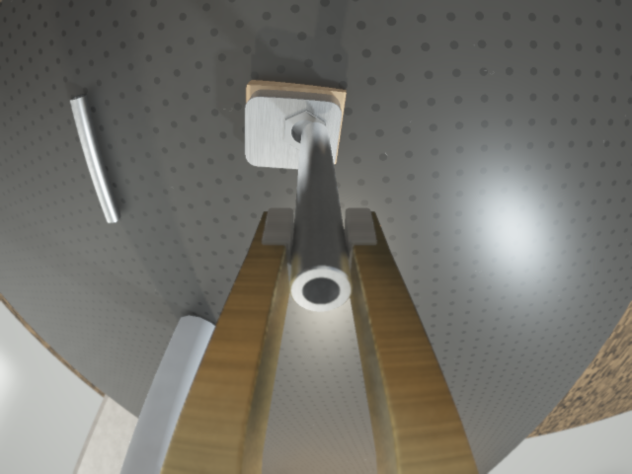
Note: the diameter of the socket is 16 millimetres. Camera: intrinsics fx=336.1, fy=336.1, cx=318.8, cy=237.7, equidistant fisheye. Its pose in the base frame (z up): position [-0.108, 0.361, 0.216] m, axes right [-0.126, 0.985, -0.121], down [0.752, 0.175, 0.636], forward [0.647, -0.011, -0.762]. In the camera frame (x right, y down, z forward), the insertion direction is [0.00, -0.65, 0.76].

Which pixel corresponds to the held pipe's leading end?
(315, 135)
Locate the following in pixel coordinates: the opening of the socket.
(304, 132)
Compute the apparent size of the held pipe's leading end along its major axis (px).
27
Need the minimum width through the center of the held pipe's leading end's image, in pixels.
26
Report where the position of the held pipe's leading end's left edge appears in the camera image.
(301, 134)
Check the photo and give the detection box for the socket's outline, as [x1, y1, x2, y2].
[291, 120, 317, 144]
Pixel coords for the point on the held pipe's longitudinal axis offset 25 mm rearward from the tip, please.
(315, 150)
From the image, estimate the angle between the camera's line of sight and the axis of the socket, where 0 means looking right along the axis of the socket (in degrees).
23
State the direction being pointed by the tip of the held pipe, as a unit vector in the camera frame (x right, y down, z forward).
[-0.02, -0.57, 0.82]
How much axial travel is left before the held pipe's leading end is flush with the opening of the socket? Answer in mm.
10 mm
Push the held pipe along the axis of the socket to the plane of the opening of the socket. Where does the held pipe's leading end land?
(315, 128)
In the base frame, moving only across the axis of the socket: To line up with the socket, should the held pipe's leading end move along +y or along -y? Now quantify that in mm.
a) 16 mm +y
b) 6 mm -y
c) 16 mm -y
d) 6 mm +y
b
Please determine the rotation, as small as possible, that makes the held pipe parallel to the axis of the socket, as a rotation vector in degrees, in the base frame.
[1, 6, -1]
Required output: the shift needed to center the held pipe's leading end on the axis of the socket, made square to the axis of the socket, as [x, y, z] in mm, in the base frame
[3.2, -6.2, 0.8]
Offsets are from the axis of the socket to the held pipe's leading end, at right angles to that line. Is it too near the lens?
Yes
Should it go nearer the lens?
No
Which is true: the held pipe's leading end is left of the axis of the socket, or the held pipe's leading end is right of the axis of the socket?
Right
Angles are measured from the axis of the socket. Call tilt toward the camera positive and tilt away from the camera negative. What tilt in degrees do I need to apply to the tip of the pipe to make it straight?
+6°
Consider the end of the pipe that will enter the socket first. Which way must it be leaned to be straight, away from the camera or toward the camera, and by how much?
Toward the camera, 6°
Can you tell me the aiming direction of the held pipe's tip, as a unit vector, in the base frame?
[0.10, -0.13, -0.99]
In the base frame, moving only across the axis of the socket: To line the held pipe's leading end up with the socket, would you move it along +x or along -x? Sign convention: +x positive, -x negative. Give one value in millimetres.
3
